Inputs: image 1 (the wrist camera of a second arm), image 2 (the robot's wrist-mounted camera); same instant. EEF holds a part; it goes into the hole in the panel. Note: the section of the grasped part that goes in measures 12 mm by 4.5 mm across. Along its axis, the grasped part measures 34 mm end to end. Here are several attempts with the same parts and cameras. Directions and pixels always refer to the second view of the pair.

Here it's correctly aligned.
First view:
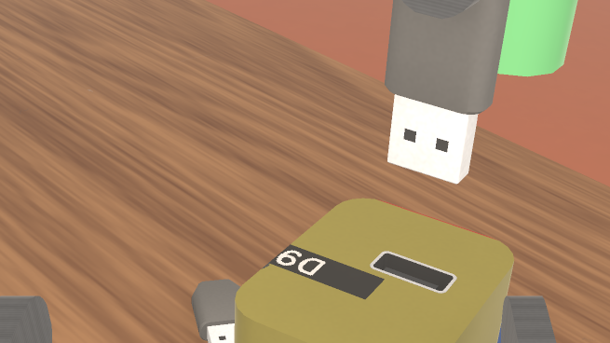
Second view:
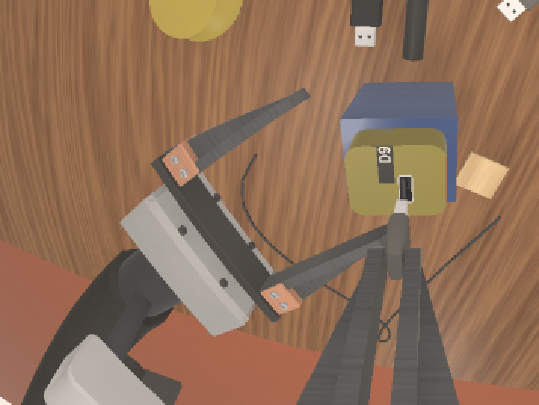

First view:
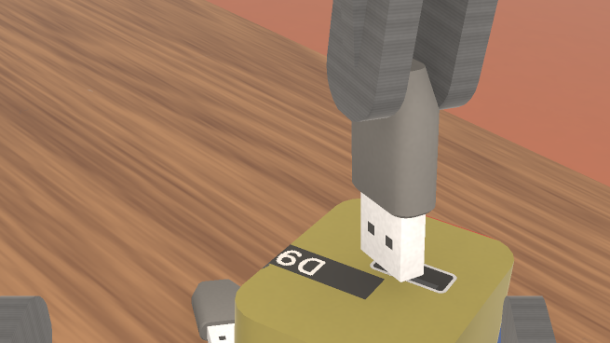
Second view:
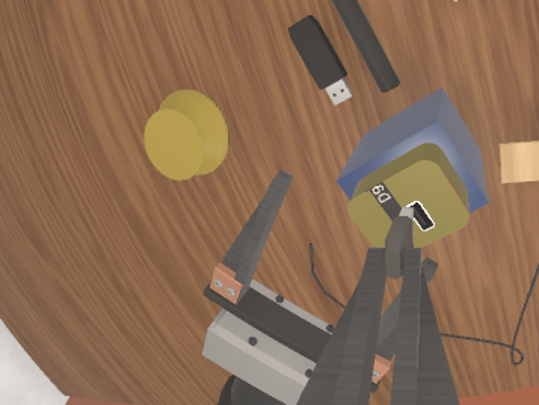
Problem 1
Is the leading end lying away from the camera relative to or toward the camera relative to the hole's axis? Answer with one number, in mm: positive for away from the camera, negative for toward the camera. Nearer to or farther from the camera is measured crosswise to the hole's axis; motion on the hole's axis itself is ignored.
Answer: +1
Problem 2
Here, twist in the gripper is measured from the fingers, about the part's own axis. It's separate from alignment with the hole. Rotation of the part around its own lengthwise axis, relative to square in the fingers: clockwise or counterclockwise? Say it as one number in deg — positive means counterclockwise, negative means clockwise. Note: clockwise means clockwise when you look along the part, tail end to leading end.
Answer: -0.3
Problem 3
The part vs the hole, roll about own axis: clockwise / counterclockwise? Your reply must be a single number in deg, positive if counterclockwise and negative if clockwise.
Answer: -31.0
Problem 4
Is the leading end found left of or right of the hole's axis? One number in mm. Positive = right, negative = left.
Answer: -5
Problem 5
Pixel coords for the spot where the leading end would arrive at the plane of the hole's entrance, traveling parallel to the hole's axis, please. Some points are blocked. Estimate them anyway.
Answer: (409, 216)

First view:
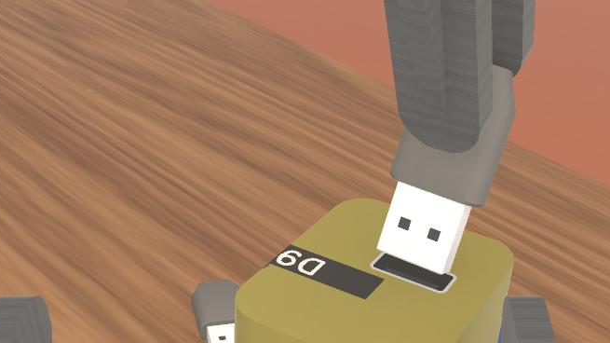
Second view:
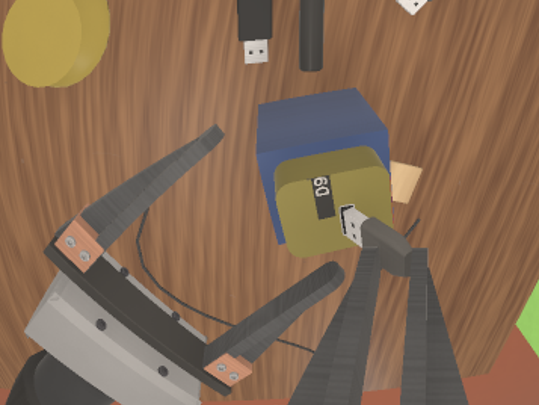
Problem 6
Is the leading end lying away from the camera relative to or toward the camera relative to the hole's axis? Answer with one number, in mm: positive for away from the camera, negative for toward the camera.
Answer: 0
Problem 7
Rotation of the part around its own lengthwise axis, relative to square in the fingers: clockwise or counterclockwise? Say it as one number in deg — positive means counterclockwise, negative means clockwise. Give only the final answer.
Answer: -2.0
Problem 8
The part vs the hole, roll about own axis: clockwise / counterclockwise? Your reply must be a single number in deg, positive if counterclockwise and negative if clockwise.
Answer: 0.0
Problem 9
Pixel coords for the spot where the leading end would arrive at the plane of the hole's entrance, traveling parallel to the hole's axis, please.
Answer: (348, 219)

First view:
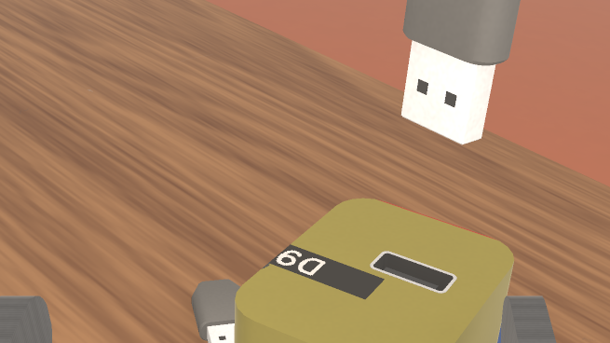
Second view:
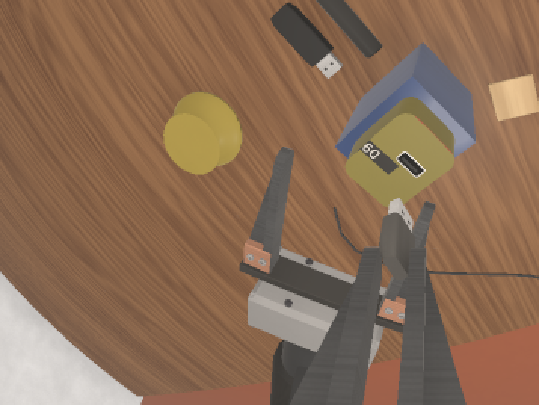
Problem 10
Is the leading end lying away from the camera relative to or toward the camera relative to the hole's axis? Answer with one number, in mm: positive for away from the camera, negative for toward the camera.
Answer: +5
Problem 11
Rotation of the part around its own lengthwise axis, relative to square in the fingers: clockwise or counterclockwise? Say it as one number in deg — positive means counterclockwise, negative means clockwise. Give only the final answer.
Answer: +24.2
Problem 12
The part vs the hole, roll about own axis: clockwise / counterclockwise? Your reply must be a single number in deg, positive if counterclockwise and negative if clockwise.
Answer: -17.7
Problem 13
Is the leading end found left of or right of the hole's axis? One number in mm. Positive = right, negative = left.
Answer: 0
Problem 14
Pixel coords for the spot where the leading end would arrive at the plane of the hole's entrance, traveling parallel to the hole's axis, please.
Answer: (408, 173)

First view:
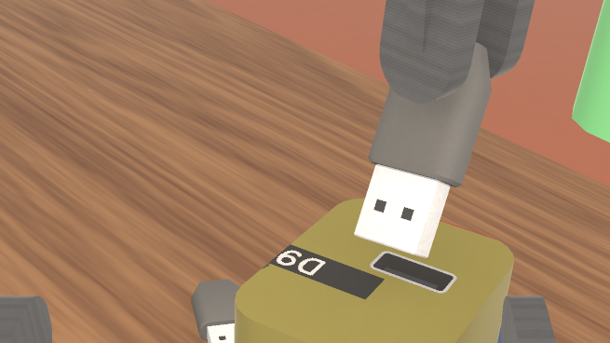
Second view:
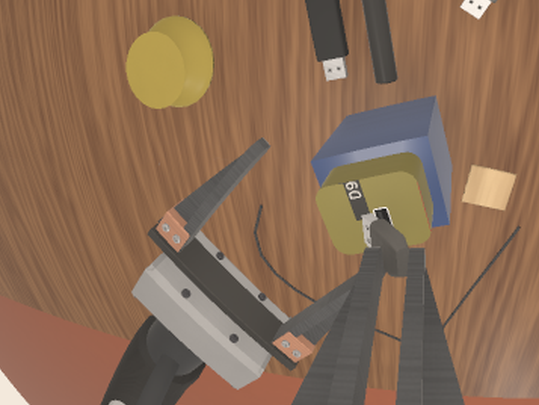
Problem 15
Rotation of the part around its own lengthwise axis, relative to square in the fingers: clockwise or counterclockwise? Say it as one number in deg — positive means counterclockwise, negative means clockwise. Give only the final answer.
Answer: +1.8
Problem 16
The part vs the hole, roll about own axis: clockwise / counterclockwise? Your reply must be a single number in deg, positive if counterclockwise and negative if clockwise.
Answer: -13.1
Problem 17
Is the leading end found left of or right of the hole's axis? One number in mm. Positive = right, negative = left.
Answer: -6
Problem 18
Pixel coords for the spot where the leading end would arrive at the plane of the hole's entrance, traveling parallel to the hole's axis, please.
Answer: (371, 219)

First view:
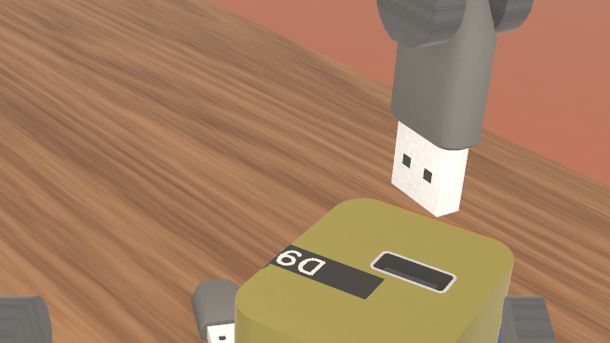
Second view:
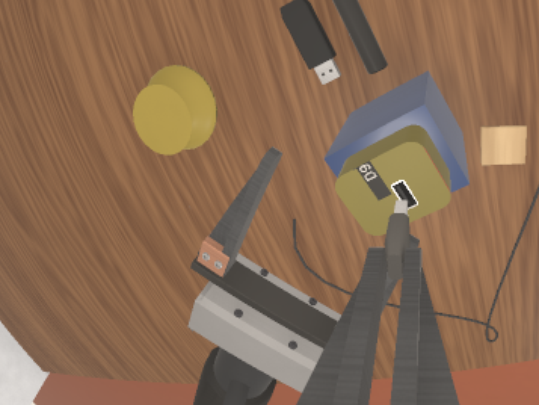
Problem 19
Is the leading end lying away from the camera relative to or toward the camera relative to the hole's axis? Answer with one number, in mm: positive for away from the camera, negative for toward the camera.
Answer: 0
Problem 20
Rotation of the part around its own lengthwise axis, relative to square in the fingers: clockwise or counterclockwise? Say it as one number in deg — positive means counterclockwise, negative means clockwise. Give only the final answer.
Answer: 0.0
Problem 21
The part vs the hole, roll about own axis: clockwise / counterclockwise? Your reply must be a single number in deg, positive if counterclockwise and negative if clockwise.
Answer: -27.8
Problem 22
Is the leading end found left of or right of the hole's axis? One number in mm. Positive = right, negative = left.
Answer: 0
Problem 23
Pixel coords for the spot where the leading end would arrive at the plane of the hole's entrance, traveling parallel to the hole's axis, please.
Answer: (404, 195)
